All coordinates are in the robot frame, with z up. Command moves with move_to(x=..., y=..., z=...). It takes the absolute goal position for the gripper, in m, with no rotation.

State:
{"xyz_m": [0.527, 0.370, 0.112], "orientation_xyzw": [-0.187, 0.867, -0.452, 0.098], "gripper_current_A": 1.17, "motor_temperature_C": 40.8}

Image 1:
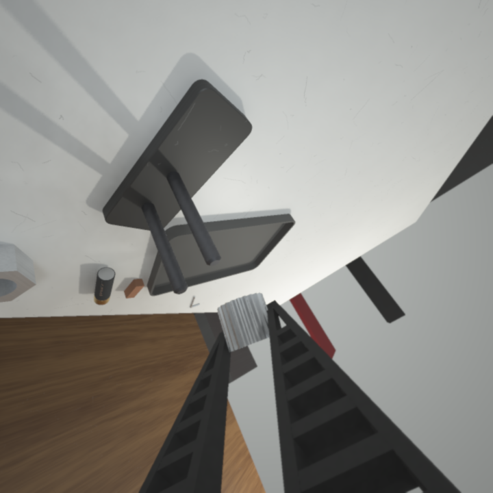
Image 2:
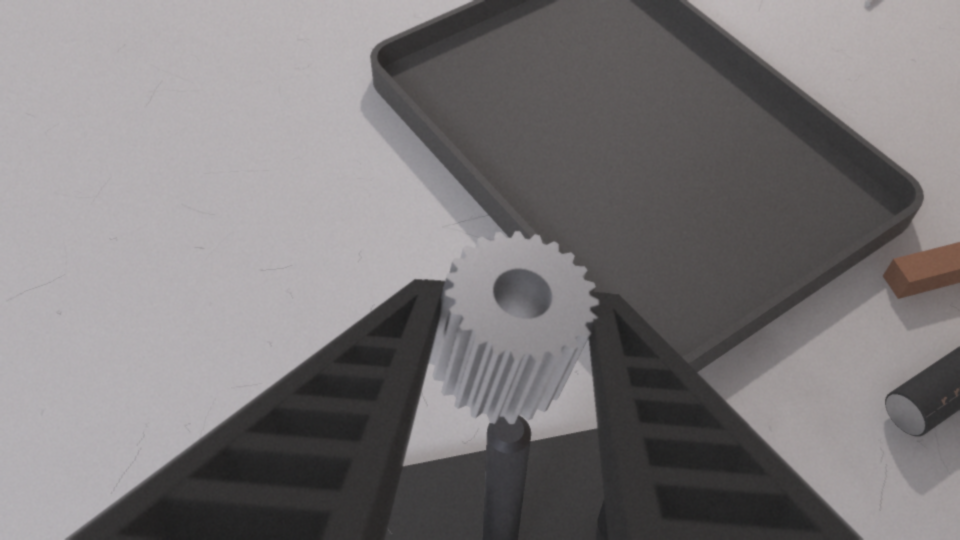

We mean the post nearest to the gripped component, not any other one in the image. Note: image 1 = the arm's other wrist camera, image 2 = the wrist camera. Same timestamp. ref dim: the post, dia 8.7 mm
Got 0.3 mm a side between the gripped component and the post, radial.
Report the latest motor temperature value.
40.8 C

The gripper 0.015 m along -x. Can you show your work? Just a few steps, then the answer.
Now at [0.527, 0.370, 0.112]
Move by [-0.015, 0.000, 0.000]
x: 0.527 - 0.015 = 0.512
y: 0.370 + 0.000 = 0.370
z: 0.112 + 0.000 = 0.112
Answer: move_to(x=0.512, y=0.370, z=0.112)
